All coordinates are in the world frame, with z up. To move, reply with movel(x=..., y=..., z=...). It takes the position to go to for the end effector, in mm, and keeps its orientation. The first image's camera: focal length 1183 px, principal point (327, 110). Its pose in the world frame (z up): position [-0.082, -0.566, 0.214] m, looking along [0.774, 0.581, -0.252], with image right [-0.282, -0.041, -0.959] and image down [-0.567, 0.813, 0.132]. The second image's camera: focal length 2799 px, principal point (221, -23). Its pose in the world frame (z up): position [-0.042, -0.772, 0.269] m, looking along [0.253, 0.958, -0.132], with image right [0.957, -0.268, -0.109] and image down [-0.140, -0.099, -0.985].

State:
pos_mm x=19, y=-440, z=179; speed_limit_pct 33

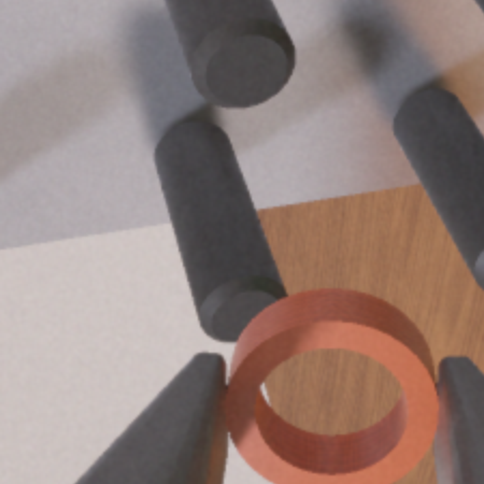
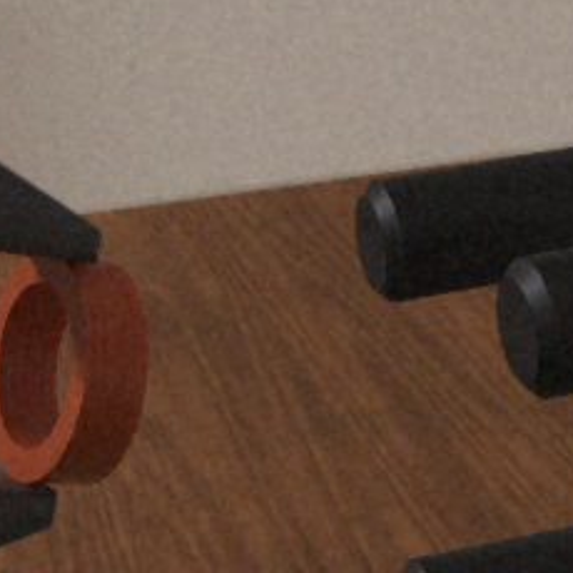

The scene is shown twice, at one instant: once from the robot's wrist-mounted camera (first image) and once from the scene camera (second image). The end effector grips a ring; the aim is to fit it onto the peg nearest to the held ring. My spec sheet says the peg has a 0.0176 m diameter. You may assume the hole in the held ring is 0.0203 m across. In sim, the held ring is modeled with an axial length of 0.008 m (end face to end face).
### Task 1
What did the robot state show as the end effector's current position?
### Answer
x=19, y=-440, z=179
